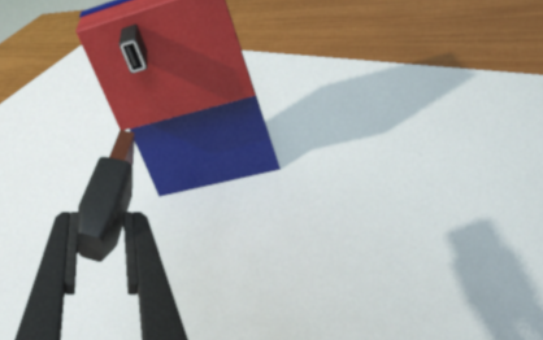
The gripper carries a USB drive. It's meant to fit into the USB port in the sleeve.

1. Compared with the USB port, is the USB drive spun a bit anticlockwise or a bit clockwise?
clockwise

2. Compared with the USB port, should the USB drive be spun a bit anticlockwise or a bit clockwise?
anticlockwise

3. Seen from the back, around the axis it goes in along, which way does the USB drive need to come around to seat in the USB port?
Counterclockwise

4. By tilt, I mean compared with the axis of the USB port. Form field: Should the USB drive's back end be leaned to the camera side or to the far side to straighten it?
The back end should be leaned 6° to the camera side.

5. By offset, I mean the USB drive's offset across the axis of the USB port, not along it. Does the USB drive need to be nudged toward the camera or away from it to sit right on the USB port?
Away from it

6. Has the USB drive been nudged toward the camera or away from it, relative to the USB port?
Toward it

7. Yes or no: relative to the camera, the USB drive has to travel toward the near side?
No

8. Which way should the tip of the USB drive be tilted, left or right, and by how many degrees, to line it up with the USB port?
Left, 11 degrees
